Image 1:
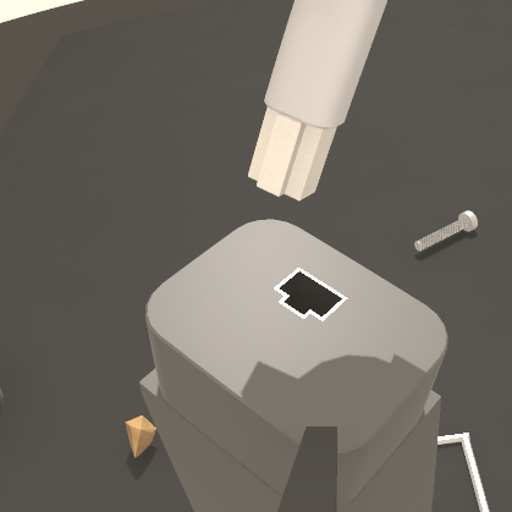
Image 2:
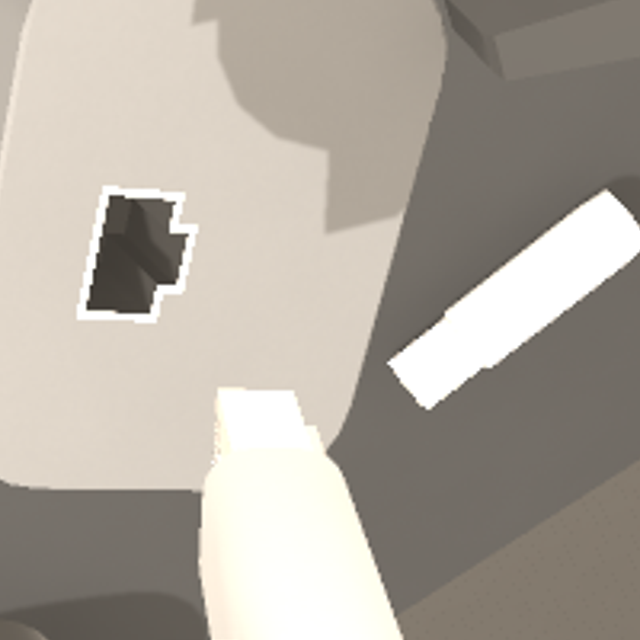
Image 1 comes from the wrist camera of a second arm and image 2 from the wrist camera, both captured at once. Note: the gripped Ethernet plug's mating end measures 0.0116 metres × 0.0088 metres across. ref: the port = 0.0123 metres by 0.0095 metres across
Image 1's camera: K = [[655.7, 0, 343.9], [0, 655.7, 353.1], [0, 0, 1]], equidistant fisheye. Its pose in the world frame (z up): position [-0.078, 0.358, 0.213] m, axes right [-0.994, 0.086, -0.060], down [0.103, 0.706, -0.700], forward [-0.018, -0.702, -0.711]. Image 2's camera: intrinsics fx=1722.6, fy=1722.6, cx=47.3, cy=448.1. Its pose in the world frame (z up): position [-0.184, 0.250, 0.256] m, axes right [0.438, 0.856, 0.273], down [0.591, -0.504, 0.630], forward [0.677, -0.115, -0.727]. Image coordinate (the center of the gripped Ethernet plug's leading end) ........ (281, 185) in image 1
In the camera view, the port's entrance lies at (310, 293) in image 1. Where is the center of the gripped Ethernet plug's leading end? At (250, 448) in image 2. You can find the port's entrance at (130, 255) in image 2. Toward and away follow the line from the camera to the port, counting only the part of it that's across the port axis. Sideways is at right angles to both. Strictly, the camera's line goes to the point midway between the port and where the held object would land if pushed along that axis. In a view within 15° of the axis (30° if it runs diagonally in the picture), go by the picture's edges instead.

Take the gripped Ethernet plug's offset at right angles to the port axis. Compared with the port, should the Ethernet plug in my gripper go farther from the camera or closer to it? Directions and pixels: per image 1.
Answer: It should go closer to the camera.
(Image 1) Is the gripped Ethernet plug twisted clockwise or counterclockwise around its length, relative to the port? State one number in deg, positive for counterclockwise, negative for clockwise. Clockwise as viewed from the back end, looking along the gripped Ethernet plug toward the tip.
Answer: 9.7
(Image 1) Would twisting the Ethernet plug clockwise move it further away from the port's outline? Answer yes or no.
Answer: No
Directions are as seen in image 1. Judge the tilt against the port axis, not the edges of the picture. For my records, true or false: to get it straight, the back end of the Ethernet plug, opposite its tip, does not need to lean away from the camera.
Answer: True
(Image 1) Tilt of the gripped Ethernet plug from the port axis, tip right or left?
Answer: left
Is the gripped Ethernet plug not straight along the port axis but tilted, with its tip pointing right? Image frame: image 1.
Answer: no
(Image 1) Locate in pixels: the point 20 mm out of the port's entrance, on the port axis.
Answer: (317, 225)
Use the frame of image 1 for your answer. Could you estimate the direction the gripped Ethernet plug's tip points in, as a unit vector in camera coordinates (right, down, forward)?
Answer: [-0.31, 0.76, 0.58]
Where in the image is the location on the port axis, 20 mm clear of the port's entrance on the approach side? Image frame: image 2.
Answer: (209, 335)
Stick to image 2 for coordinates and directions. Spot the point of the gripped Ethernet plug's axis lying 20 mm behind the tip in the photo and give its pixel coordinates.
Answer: (277, 553)
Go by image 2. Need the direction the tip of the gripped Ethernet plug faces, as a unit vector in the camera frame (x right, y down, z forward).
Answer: [0.00, -0.41, 0.91]
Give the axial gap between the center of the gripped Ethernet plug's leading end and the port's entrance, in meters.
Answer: 0.0275
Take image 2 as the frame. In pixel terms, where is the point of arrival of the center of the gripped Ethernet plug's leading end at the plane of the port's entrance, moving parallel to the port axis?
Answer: (138, 327)
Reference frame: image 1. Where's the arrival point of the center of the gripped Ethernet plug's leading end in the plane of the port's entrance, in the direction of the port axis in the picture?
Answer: (275, 282)
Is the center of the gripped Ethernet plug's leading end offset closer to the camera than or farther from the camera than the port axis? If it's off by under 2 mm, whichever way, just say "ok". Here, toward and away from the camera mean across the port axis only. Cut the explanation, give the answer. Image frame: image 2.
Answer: farther
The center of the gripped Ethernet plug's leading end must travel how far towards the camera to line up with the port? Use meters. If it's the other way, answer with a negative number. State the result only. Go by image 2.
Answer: 0.0068
